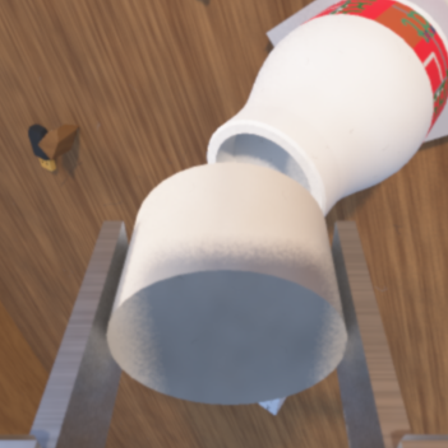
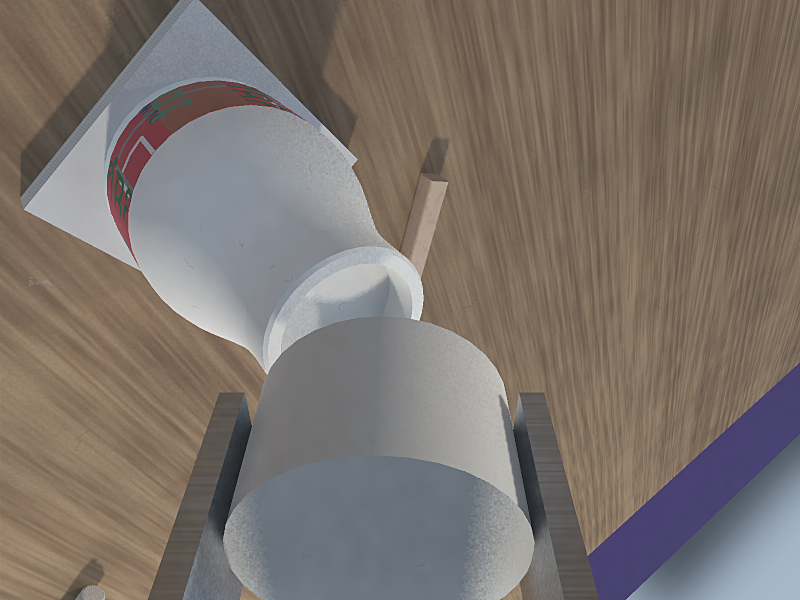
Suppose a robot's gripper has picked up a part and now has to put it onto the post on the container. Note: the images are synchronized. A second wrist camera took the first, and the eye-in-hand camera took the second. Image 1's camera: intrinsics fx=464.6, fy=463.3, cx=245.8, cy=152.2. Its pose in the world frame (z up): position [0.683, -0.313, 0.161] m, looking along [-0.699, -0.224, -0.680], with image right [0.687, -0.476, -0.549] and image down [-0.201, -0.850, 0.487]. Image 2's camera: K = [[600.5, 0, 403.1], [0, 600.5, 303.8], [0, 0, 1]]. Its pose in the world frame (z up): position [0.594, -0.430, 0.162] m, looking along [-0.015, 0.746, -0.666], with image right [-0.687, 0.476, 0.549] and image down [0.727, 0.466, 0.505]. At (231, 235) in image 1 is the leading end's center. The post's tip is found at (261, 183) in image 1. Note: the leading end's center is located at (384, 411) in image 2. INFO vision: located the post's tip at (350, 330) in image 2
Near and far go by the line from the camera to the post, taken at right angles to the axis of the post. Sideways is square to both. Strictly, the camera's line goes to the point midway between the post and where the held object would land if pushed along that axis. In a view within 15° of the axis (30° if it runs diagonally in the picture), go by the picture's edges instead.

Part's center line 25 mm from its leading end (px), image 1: (227, 344)
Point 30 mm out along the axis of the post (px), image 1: (184, 260)
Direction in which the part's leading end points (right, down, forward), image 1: [0.00, -0.59, 0.81]
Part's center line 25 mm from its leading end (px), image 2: (379, 551)
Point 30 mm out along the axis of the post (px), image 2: (444, 432)
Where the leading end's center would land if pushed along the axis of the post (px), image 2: (328, 345)
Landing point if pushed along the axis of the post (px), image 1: (278, 185)
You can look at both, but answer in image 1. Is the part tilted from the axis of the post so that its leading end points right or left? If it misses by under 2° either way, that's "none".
Left
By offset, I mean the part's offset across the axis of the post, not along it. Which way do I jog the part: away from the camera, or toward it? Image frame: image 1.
away
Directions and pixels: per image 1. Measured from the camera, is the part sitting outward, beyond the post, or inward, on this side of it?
Inward
